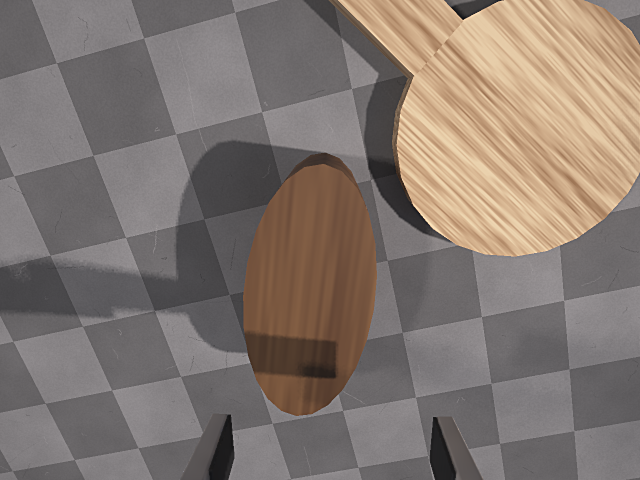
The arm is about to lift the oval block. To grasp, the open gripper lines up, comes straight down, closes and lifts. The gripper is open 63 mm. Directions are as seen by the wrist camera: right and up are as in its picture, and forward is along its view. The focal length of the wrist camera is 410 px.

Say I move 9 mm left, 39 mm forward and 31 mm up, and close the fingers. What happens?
It's held firmly, and lifts cleanly.
